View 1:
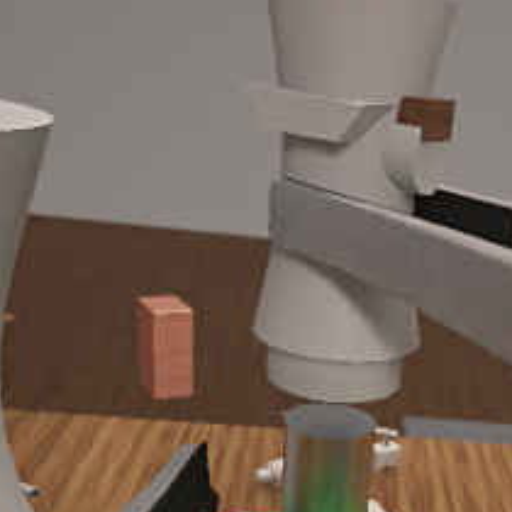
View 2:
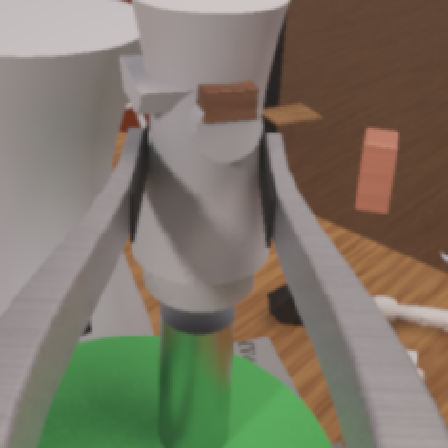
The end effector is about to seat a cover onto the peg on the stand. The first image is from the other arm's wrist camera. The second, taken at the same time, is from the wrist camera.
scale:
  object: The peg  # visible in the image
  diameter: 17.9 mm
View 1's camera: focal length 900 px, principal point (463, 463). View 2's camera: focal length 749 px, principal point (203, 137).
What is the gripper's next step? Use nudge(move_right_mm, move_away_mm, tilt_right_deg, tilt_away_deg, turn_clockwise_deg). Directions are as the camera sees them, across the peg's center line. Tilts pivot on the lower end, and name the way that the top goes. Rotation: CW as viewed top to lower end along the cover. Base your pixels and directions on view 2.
nudge(0.0, 0.0, 0, 0, 0)
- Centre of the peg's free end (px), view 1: (330, 420)
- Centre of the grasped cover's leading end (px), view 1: (333, 378)
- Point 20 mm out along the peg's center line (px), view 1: (337, 322)
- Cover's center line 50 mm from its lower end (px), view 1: (353, 101)
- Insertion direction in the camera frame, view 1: [-0.13, 0.90, 0.42]
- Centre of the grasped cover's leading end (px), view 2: (199, 278)
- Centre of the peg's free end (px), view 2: (198, 309)
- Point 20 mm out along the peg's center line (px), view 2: (200, 237)
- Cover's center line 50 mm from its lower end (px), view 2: (206, 74)
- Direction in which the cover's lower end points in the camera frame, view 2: [-0.03, 0.91, 0.41]
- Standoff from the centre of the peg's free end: 8.8 mm
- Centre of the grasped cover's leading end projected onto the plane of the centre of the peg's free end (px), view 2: (198, 309)
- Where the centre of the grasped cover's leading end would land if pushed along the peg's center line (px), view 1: (330, 420)
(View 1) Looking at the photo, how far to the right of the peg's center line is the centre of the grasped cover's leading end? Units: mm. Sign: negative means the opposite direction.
0.0
